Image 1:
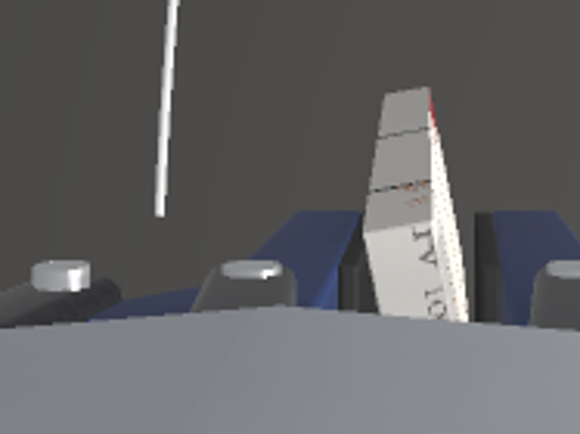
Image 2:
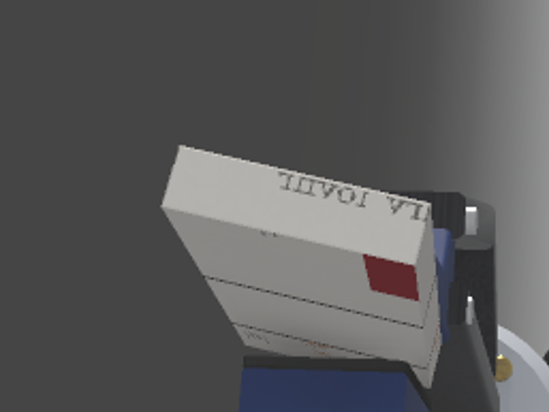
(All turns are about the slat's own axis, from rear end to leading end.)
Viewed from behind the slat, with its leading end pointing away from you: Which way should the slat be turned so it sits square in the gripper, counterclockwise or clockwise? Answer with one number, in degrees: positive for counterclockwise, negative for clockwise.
-10.7

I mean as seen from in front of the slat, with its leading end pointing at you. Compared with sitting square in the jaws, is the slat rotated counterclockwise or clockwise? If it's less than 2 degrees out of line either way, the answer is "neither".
Clockwise

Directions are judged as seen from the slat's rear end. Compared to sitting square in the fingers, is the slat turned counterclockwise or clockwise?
Counterclockwise
